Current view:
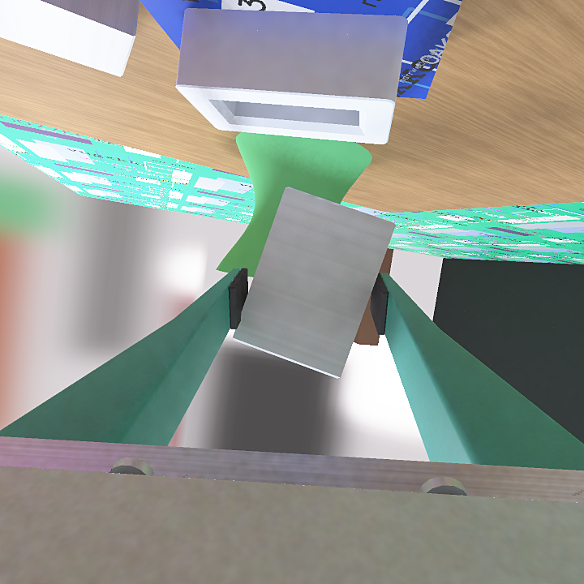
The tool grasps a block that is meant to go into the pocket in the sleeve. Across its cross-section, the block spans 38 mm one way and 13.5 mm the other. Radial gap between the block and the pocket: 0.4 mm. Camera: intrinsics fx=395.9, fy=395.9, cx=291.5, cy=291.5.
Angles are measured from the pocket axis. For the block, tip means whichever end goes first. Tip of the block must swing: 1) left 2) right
1
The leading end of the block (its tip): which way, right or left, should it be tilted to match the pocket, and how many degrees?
Left, 11°
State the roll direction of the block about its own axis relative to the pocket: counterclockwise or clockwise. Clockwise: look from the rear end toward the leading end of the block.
Clockwise
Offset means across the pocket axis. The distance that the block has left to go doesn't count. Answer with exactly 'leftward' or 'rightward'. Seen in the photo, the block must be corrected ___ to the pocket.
leftward
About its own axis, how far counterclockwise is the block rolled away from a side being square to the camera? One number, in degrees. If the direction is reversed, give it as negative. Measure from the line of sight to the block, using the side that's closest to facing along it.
+1
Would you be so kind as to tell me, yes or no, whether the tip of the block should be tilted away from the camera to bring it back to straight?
No
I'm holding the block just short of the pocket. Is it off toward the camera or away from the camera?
It's off away from the camera.
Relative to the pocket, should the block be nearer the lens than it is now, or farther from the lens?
Nearer
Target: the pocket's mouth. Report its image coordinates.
(290, 118)
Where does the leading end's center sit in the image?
(339, 208)
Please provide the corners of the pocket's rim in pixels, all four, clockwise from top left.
(217, 102), (358, 113), (358, 132), (233, 122)
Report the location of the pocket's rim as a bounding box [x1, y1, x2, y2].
[217, 102, 358, 132]
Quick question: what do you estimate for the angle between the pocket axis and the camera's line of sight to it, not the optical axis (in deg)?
71
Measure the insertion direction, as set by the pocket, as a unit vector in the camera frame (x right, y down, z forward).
[0.14, -0.99, -0.07]
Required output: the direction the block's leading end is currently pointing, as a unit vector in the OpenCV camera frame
[0.33, -0.94, -0.03]
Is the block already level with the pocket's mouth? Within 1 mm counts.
No
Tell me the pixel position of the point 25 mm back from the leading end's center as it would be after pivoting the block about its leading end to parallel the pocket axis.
(328, 280)
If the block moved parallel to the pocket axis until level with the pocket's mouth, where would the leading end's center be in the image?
(348, 149)
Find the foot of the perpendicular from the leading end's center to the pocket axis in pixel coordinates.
(280, 187)
